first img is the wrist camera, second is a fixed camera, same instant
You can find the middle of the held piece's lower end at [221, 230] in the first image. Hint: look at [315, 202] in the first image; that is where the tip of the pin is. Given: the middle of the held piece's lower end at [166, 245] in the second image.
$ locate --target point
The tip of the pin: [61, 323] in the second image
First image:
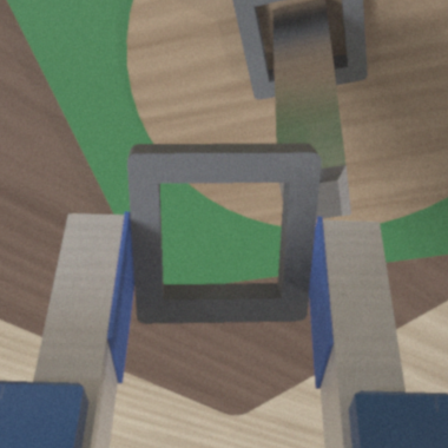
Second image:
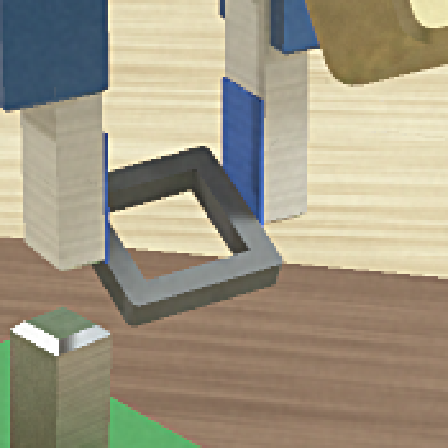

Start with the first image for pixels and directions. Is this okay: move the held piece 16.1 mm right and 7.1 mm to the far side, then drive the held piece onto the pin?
No. Swing the held piece's back end 7° left and 23° to the far side, pivoting on its leading end. Turn it 14° counterclockwise, as seen from its back end. Then make that move, and slide it straight on.
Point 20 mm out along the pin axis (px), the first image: [322, 287]
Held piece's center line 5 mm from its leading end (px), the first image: [223, 242]
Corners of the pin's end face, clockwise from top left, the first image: [288, 188], [337, 180], [342, 215], [295, 222]
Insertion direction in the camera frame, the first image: [0.04, -0.80, 0.60]
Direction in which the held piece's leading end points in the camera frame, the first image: [-0.05, -0.50, 0.86]
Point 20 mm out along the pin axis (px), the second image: [62, 216]
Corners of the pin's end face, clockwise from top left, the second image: [24, 321], [63, 306], [97, 324], [58, 340]
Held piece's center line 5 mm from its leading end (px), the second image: [170, 226]
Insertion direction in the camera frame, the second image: [0.01, 0.91, 0.41]
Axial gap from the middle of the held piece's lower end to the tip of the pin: 13.5 mm
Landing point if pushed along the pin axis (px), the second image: [164, 317]
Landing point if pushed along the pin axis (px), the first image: [224, 175]
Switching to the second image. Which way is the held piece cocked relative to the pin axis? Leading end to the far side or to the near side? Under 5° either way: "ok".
Far side
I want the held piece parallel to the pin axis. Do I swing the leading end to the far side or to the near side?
Near side
